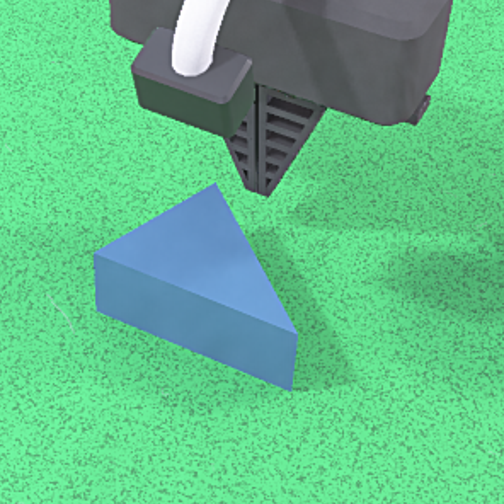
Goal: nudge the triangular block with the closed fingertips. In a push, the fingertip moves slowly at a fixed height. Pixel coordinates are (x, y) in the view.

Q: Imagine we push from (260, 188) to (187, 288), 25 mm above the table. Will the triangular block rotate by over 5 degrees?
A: Yes.
